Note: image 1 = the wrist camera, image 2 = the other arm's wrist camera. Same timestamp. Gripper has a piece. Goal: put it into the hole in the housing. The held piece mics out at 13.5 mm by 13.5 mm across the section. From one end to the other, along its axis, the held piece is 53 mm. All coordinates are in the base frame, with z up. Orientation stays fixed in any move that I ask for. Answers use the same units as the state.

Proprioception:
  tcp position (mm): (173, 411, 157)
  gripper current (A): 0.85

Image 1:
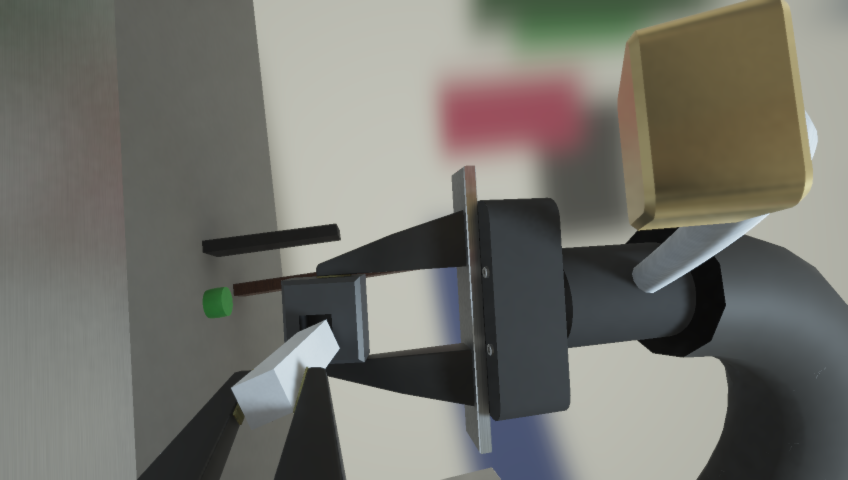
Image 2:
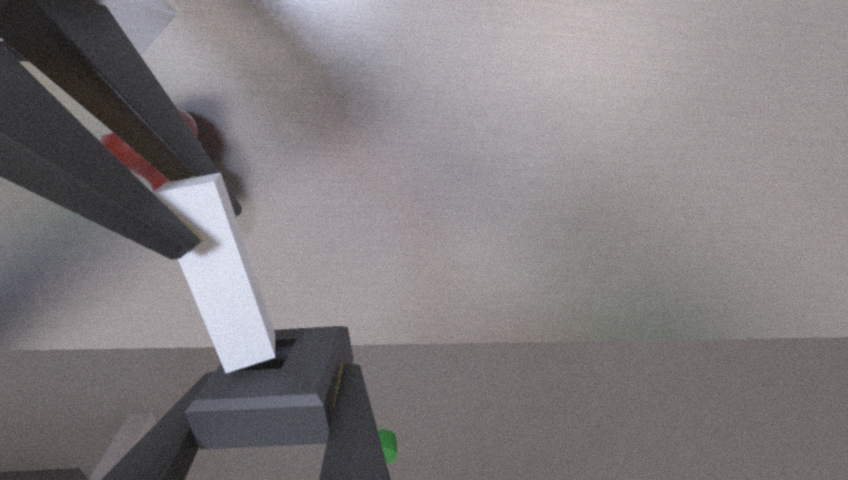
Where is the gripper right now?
(173, 411, 157)
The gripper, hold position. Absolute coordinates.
(173, 411, 157)
